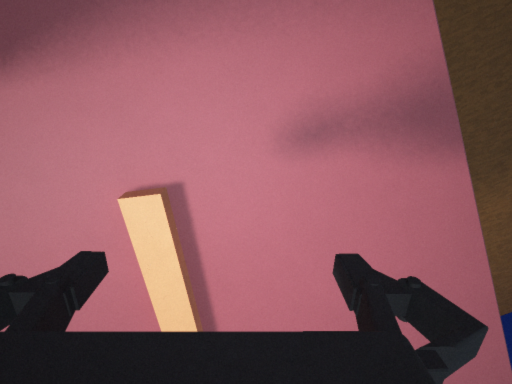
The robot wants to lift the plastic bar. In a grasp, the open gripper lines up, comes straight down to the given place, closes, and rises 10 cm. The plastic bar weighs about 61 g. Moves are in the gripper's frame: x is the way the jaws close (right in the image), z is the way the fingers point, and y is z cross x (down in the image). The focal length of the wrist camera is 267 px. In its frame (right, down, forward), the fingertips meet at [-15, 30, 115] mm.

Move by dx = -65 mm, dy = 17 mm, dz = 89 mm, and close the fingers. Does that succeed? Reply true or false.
true

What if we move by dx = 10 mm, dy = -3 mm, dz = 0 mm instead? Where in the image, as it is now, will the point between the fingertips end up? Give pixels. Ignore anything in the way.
[245, 257]

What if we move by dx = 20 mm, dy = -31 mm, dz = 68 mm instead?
[263, 156]
